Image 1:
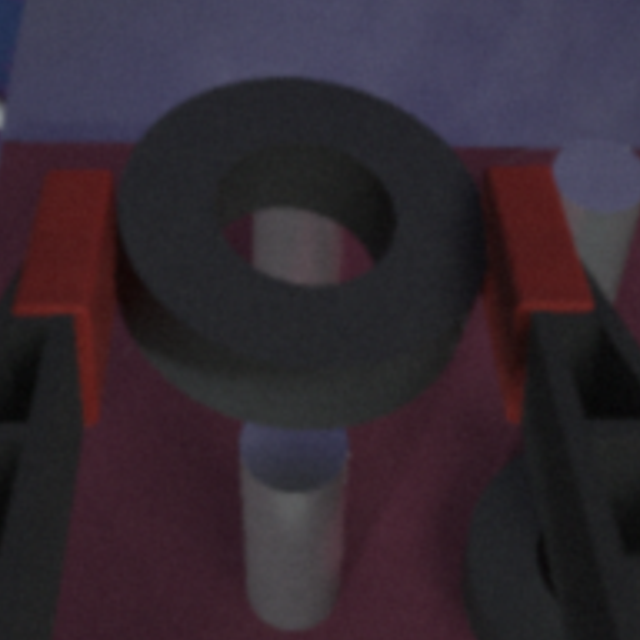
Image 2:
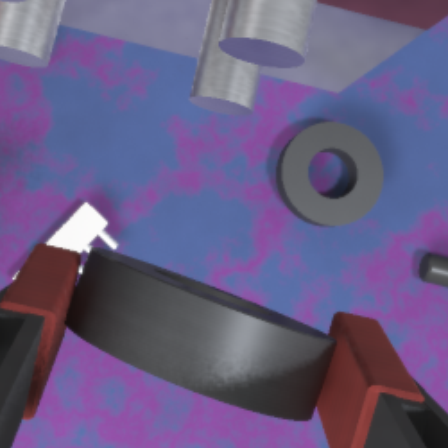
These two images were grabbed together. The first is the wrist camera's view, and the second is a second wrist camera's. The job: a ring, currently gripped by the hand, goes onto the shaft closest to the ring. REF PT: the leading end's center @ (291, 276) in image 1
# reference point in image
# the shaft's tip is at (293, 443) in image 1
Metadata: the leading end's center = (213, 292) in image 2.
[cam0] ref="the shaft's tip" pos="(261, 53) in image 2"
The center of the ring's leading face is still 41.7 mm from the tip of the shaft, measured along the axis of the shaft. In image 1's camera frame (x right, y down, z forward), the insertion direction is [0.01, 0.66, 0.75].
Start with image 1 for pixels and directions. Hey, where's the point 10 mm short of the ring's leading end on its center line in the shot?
(303, 223)
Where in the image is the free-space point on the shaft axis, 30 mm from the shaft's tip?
(294, 328)
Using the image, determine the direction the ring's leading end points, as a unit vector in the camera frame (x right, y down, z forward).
[-0.12, 0.69, 0.71]
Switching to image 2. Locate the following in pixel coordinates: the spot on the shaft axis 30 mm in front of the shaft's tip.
(225, 221)
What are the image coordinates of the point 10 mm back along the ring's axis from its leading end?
(191, 350)
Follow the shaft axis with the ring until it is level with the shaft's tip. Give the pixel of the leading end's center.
(263, 53)
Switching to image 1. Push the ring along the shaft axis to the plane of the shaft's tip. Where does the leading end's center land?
(290, 443)
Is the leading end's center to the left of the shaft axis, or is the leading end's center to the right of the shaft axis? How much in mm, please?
0.4 mm left
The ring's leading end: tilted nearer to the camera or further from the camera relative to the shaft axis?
nearer
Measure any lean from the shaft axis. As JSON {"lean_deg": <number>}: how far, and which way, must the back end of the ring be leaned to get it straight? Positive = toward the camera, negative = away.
{"lean_deg": 3}
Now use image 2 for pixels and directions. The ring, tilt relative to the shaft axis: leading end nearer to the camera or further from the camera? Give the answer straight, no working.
nearer
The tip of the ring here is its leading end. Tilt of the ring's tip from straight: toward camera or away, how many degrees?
Toward, 2°
